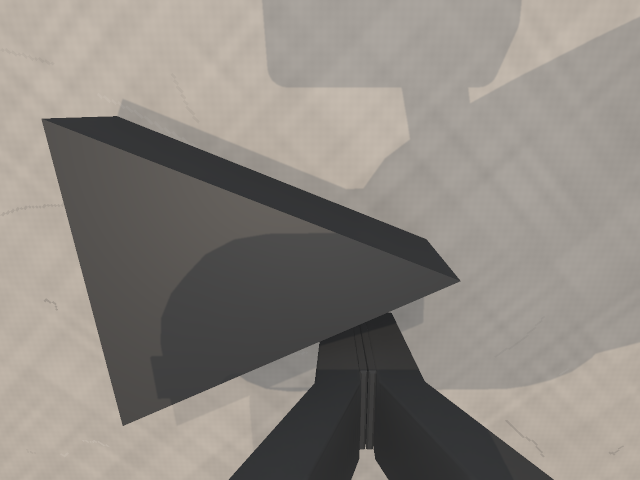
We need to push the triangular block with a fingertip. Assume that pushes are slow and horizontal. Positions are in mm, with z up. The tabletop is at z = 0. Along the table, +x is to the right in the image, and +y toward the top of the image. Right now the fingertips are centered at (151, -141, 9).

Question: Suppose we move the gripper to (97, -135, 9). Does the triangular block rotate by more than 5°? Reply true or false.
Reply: true

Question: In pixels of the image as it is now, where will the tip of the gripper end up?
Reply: (174, 330)

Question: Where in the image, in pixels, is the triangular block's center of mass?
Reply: (226, 265)

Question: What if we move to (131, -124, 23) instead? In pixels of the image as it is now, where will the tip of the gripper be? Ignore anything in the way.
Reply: (284, 321)
